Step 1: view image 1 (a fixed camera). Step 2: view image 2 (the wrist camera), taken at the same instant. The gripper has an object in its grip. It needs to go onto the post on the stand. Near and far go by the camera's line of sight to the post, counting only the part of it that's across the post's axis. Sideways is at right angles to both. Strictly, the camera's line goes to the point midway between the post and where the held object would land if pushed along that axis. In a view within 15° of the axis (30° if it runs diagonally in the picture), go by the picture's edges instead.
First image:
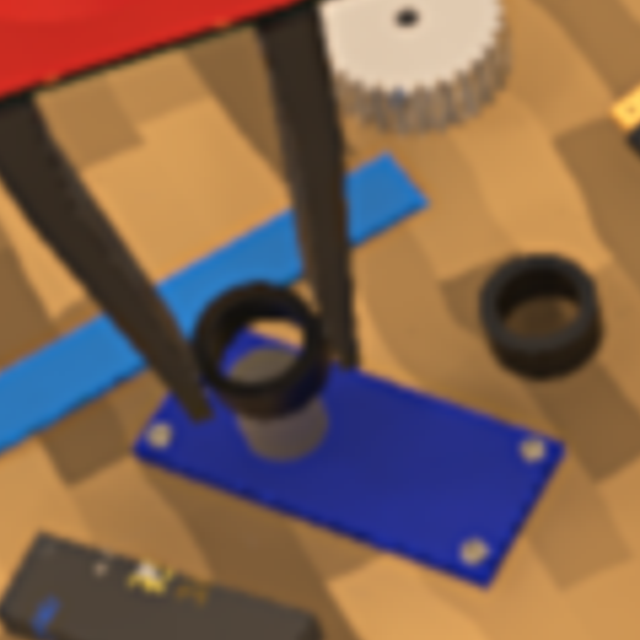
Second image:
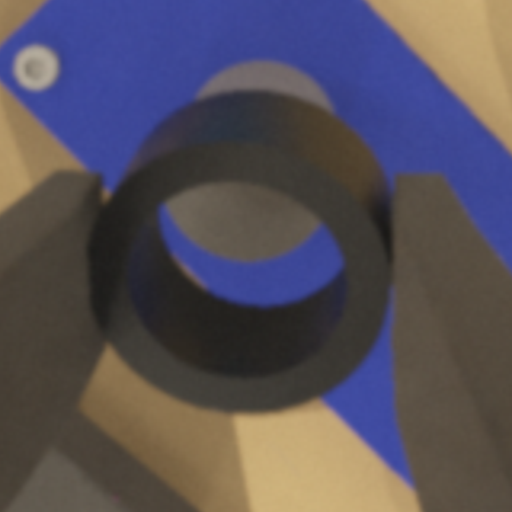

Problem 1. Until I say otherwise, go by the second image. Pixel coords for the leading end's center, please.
[257, 217]
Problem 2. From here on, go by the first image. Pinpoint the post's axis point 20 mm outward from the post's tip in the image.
[248, 335]
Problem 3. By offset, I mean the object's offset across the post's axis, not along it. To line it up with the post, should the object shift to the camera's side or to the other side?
the other side
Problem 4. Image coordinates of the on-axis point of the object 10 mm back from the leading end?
[259, 346]
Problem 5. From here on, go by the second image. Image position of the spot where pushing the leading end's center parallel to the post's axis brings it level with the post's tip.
[264, 192]
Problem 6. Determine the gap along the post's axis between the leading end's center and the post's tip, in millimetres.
9 mm
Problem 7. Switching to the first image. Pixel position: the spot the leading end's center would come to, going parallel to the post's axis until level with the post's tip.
[278, 384]
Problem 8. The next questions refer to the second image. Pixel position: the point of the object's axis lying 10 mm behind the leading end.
[243, 263]
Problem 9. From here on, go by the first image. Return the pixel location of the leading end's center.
[269, 363]
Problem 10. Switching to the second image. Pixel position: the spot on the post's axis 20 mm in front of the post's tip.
[228, 234]
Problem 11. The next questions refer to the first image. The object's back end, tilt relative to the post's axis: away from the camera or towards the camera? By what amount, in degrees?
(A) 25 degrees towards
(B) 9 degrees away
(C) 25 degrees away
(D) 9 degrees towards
D
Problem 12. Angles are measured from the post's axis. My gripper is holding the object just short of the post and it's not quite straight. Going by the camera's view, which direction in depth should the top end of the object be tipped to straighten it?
Away from the camera
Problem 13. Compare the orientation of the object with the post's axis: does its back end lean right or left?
left
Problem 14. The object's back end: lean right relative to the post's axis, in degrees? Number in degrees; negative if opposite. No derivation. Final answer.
-4
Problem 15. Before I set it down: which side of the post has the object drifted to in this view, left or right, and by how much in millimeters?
Right, 2 millimeters
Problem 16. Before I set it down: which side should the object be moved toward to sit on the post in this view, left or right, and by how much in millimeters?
Left, 2 millimeters
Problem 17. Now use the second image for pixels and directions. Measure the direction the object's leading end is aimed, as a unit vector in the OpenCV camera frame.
[0.05, -0.29, 0.96]
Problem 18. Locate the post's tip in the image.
[247, 178]
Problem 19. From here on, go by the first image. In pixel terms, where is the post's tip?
[268, 381]
